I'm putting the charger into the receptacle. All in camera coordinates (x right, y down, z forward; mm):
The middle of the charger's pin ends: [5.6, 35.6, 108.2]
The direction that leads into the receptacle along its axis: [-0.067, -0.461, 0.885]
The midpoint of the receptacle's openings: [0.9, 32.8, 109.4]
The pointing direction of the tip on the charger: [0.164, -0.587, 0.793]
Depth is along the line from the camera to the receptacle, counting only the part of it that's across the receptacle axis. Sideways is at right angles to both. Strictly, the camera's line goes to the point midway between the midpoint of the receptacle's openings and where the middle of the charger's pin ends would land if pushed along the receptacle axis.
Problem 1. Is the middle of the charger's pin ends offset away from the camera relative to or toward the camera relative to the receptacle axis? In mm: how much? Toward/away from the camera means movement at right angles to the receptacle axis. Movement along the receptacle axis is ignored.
2.4 mm away
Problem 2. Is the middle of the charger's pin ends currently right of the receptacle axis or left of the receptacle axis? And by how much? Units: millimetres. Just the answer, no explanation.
4.2 mm right
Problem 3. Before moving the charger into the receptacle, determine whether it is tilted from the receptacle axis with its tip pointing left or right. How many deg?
14° right
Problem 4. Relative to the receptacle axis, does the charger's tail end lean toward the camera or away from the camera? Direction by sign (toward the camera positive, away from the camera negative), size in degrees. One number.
-8
